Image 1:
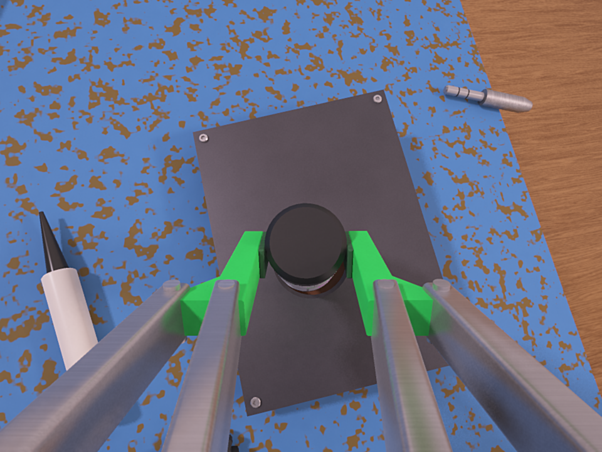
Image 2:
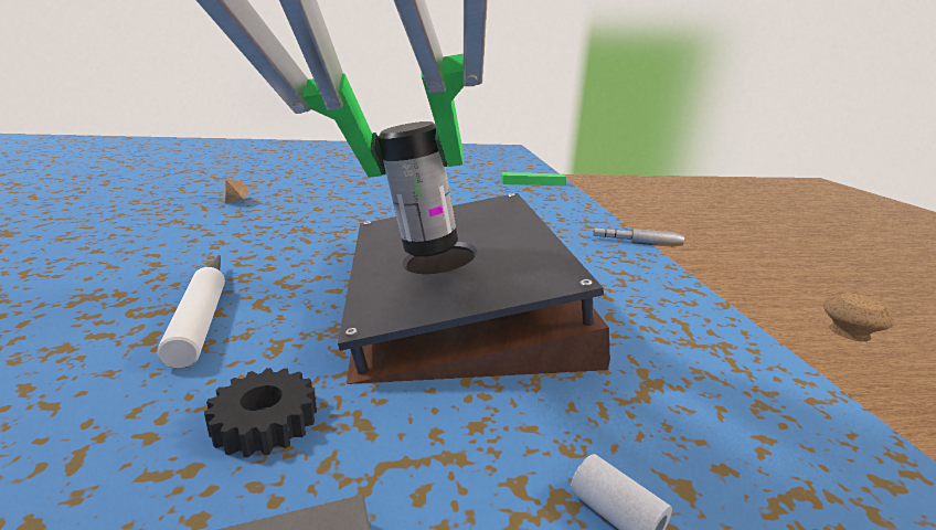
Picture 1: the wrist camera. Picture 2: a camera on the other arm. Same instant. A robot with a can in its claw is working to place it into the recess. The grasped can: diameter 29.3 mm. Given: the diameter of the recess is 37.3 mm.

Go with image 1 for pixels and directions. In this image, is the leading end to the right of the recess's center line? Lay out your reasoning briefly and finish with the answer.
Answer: Leading end at (306, 262), recess at (311, 259)
Gap along the axis ≈ 7.6 mm
Pushed straight in, it lands at (306, 264)
Its miss has a component of 5.1 px to the left
Scale that way ≈ 1.89 px/mm
Offset = 5.1 / 1.89 = 2.7 mm
Answer: No
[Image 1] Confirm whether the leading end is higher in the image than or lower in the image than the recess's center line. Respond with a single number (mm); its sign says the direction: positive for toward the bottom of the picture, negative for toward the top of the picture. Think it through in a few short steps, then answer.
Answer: Leading end at (306, 262), recess at (311, 259)
Gap along the axis ≈ 7.6 mm
Pushed straight in, it lands at (306, 264)
Its miss has a component of 5.3 px toward the bottom of the picture
Scale that way ≈ 1.88 px/mm
Offset = 5.3 / 1.88 = 2.8 mm
Answer: 2.8
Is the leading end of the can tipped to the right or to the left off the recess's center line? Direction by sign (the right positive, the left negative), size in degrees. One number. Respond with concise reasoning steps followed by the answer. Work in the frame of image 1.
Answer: Leading end at (306, 262)
50 mm back along its center line: (305, 247)
If it were straight, that would be at (306, 247)
The difference has a component of 0.5 px to the left
At about 2.61 px/mm, that's 0.5 / 2.61 = 0.2 mm
Its tail end leans asin(0.2 / 50) = 0° that way
Answer: 0
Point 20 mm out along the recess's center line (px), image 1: (311, 253)
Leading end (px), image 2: (431, 246)
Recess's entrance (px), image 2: (439, 256)
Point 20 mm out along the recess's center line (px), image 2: (433, 222)
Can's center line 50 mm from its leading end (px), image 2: (412, 153)
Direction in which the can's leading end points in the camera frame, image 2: [0.16, 0.90, 0.41]
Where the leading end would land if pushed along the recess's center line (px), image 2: (434, 259)
